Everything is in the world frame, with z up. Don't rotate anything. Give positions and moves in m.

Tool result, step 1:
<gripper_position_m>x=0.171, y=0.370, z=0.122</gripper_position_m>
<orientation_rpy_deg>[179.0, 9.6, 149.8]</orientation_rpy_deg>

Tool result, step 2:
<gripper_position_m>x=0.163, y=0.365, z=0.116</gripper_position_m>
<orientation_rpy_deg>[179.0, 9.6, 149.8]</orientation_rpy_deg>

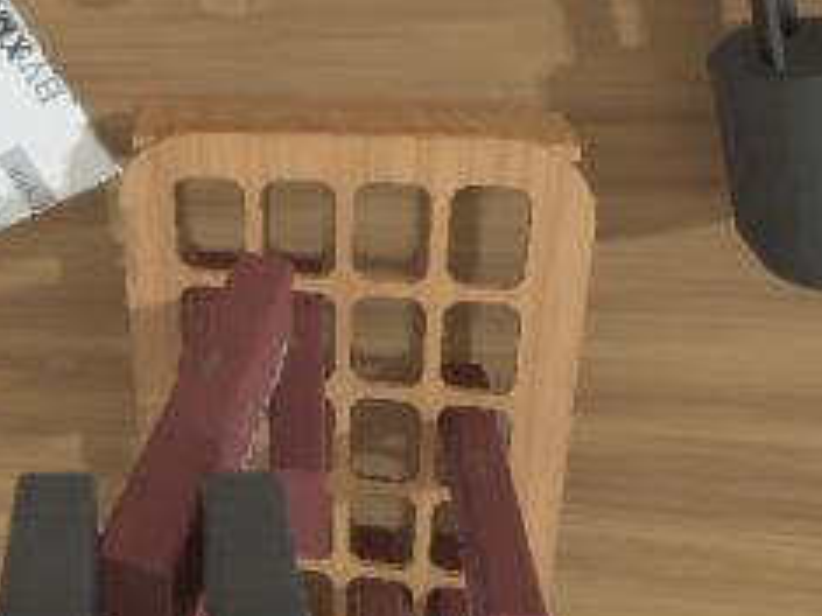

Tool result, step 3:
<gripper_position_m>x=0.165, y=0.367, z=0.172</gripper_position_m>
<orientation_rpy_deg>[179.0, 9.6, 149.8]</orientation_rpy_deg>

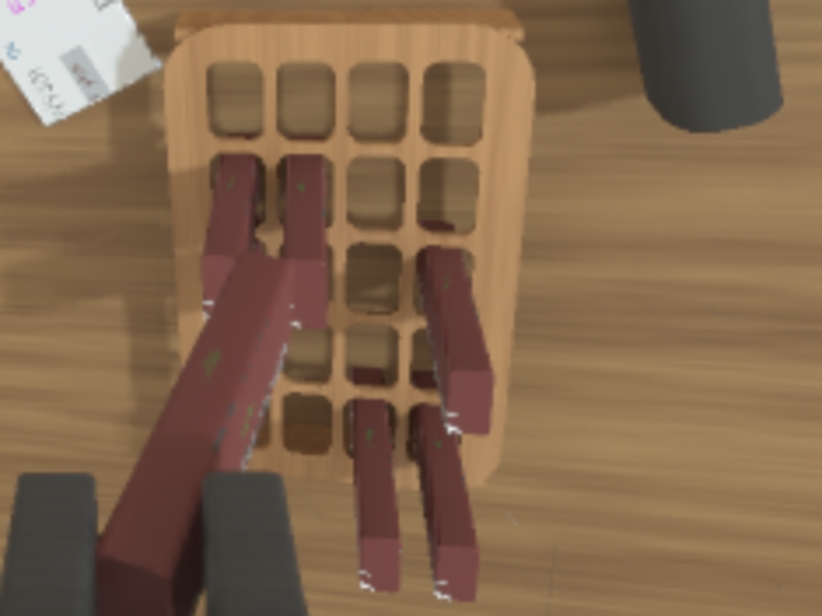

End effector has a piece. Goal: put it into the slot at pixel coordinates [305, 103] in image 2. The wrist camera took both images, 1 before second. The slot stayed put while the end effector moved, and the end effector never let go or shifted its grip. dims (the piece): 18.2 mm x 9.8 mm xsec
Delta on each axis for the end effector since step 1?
x=-0.006, y=-0.003, z=0.050

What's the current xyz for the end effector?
x=0.165, y=0.367, z=0.172

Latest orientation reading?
[179.0, 9.6, 149.8]
